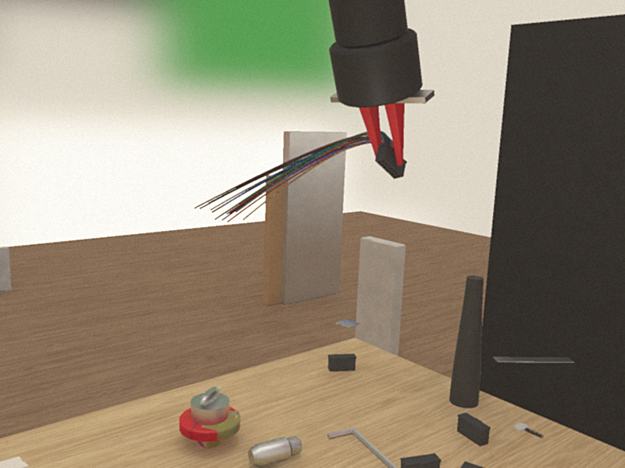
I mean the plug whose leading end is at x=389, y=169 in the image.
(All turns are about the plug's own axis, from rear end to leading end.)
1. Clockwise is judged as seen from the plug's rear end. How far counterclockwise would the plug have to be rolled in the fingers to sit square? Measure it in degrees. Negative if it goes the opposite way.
14

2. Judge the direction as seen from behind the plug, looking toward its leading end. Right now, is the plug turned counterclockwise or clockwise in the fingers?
Clockwise

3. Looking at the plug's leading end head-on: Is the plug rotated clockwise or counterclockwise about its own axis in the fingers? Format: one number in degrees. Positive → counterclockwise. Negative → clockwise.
14

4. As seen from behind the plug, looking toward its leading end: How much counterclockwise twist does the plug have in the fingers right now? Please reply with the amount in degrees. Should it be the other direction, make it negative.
-14
